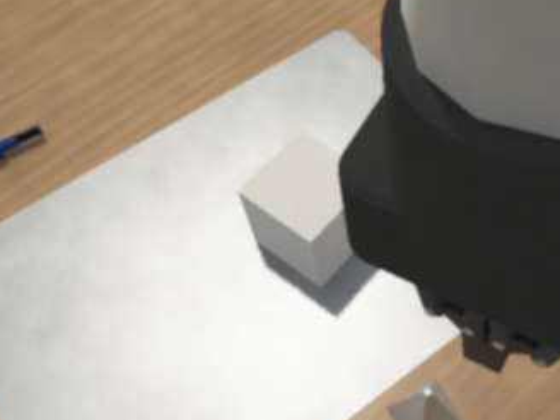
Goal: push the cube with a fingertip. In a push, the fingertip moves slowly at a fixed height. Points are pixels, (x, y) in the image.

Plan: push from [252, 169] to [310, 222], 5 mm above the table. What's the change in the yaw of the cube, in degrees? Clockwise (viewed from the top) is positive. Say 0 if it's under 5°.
0
